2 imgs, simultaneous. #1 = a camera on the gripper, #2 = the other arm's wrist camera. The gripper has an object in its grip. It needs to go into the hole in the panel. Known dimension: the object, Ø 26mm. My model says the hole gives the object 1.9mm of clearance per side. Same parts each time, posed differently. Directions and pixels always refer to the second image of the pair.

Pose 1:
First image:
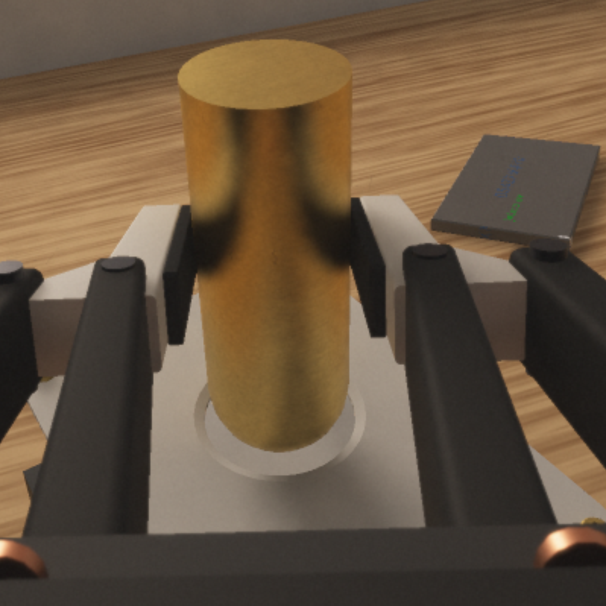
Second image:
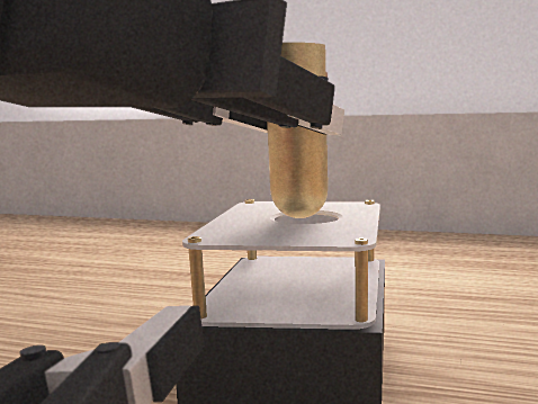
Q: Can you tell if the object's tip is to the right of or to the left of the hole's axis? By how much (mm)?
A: left, 3.0 mm
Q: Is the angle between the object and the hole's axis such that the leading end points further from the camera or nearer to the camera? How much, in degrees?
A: further, 0.5 deg
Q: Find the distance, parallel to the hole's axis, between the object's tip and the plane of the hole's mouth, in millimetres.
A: 0.4 mm

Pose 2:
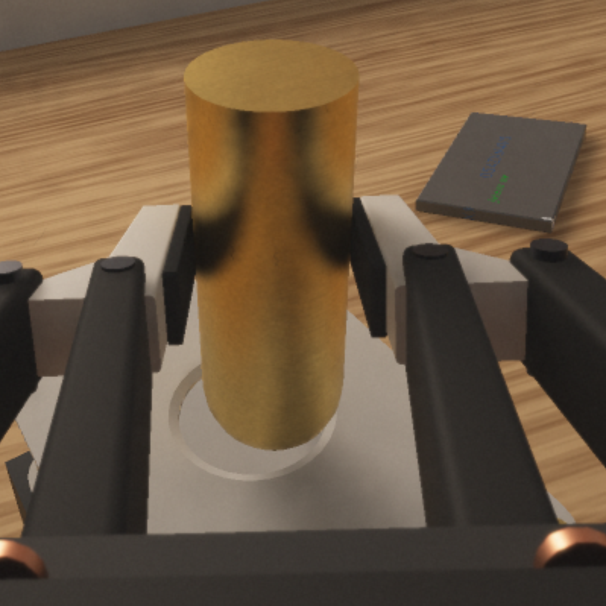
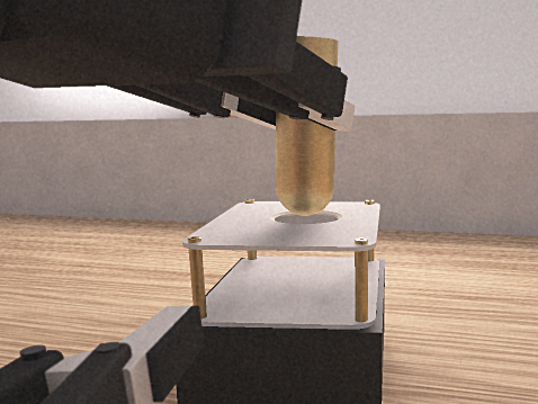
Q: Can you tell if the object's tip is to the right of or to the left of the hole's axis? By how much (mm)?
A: left, 0.9 mm
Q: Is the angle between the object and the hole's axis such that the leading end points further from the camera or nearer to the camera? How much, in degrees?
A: further, 0.3 deg
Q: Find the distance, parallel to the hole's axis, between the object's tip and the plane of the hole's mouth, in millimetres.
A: 2.3 mm

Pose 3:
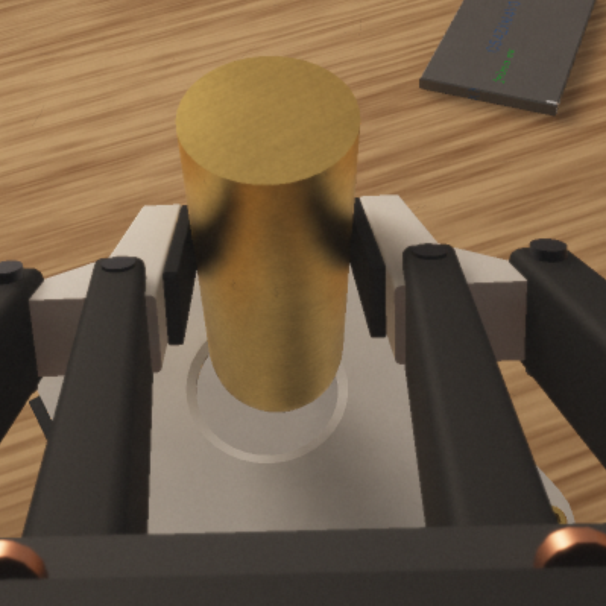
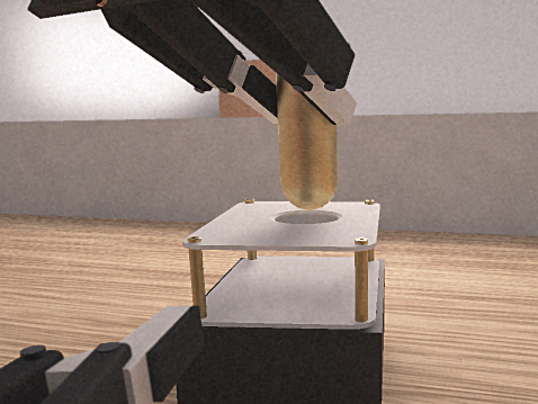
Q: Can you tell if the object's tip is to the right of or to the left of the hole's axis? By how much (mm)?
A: right, 1.6 mm
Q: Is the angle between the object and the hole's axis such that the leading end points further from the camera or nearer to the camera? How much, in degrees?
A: further, 1.0 deg
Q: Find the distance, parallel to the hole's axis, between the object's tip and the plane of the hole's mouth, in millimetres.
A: 3.8 mm

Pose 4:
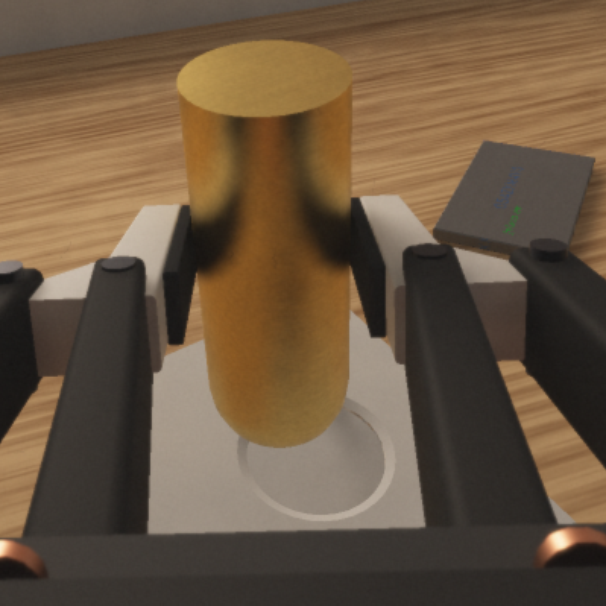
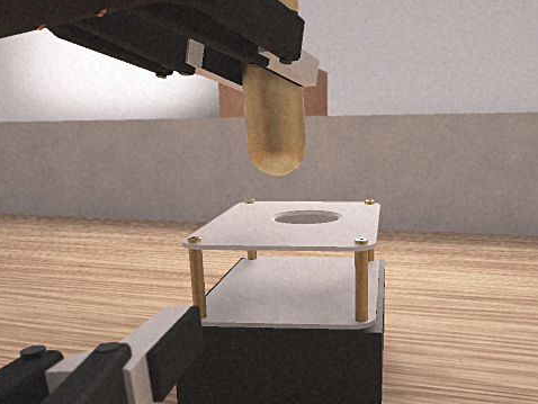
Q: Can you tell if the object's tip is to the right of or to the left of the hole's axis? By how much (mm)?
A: left, 12.1 mm
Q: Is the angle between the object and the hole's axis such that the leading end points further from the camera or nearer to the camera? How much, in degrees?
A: nearer, 2.0 deg
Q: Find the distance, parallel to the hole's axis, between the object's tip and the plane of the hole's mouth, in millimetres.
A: 19.7 mm
